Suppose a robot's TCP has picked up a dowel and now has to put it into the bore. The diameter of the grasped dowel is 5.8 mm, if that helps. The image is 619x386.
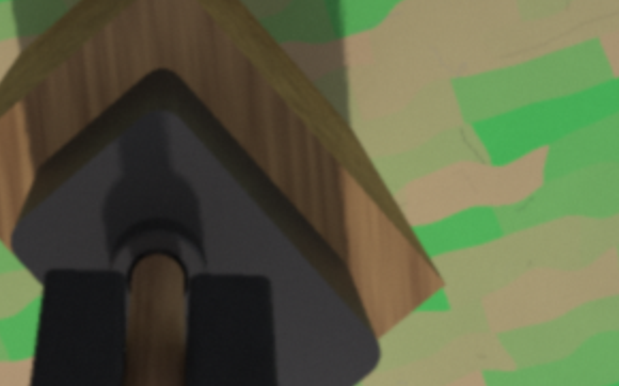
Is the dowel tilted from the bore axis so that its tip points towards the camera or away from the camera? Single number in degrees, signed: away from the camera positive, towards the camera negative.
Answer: 0
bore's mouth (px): (157, 279)
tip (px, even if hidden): (157, 278)
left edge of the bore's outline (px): (126, 278)
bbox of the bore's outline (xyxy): [126, 249, 188, 308]
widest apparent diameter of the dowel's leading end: 42 px
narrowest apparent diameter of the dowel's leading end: 40 px
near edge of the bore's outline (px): (158, 249)
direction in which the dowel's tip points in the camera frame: [-0.01, -0.15, 0.99]
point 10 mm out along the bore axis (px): (156, 311)
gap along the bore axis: 1.2 mm
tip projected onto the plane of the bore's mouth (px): (158, 274)
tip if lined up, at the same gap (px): (157, 283)
